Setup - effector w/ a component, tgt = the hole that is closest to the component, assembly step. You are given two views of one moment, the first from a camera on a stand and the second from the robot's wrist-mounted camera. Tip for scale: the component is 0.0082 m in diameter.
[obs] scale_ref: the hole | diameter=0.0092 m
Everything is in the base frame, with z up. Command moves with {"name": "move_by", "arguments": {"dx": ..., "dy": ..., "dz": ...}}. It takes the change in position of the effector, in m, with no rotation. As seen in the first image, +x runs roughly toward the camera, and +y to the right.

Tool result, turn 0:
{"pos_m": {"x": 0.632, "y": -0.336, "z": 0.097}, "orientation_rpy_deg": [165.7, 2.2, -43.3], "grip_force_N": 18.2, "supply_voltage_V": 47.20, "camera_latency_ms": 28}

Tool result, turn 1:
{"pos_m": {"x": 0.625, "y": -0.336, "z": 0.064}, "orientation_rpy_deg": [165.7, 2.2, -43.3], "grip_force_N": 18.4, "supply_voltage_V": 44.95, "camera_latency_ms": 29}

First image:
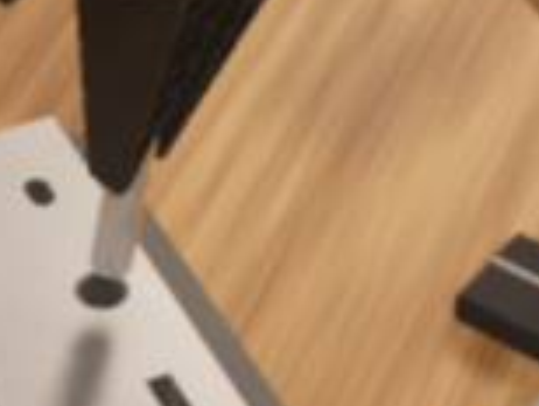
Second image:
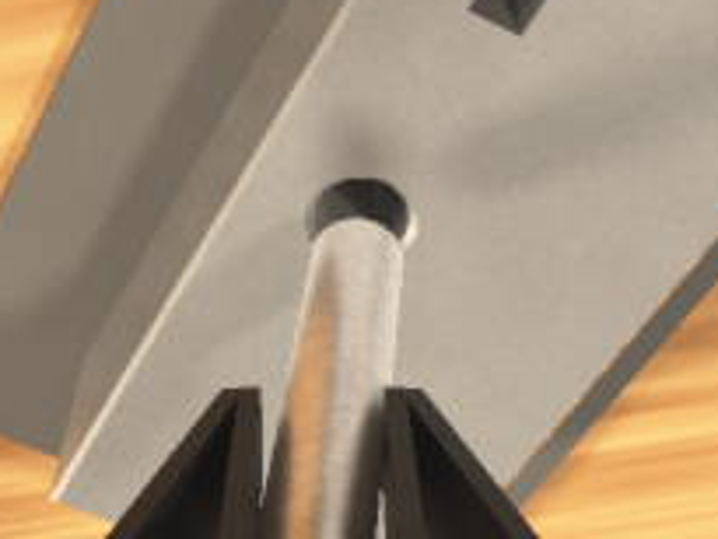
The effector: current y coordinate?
-0.336 m

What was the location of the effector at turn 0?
{"x": 0.632, "y": -0.336, "z": 0.097}

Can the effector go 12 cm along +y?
{"name": "move_by", "arguments": {"dx": 0.000, "dy": 0.120, "dz": 0.000}}
